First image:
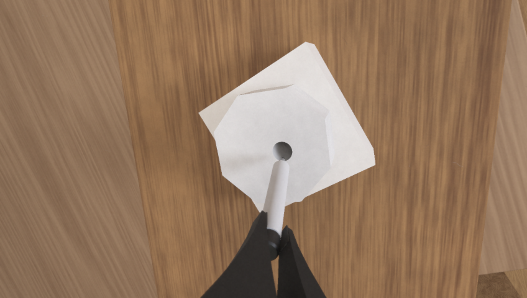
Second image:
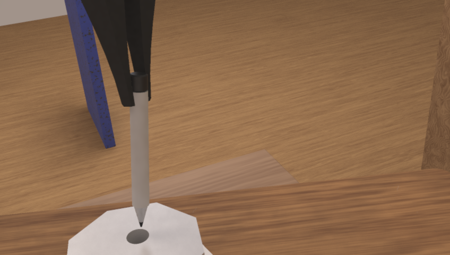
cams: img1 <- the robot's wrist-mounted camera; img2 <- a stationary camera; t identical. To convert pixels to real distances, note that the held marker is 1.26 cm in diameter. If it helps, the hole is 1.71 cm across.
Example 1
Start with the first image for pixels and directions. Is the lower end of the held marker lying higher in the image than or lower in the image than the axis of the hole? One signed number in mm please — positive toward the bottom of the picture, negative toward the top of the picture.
3.4
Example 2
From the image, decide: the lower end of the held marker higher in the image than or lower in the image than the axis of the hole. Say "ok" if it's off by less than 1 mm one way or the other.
lower
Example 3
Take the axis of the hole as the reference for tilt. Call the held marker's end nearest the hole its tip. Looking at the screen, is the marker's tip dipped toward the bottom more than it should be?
No
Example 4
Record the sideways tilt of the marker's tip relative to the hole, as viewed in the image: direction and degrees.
Left, 9°
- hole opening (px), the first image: (282, 151)
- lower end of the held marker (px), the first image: (282, 158)
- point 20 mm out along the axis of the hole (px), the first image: (276, 158)
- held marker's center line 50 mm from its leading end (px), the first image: (277, 187)
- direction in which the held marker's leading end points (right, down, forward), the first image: [0.12, -0.37, 0.92]
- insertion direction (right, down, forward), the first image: [0.28, -0.26, 0.93]
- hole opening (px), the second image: (137, 236)
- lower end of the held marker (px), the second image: (141, 226)
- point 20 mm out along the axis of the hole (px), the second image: (133, 215)
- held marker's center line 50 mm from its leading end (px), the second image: (140, 165)
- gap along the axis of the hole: 7.1 mm
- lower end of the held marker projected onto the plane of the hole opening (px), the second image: (142, 234)
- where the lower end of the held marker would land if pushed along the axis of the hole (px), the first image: (284, 155)
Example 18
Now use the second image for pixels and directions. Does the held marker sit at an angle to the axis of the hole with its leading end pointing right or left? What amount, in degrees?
left, 8°
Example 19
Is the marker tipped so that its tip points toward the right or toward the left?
Its tip points toward the left.
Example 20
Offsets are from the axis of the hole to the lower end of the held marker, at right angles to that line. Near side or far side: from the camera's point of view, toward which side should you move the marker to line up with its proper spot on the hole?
Near side
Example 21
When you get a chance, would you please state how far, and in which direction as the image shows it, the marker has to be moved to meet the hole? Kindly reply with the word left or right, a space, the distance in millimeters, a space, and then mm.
left 3.8 mm
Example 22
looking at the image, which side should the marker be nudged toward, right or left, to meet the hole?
left
